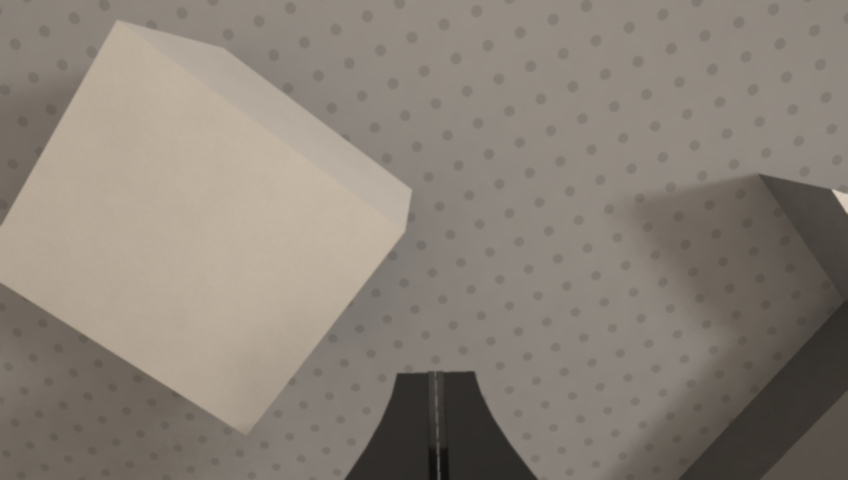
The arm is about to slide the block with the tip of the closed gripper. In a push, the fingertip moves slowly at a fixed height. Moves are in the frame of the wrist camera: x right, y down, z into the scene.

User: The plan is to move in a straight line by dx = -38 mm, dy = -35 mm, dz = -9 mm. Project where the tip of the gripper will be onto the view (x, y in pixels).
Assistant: (261, 238)

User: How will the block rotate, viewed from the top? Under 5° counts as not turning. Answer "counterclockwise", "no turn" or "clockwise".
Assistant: counterclockwise

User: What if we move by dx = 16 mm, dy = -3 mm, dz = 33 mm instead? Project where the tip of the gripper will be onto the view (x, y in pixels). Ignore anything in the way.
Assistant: (485, 347)

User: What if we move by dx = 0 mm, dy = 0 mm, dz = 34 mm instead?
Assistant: (433, 356)

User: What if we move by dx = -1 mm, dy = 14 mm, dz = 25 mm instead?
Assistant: (429, 414)
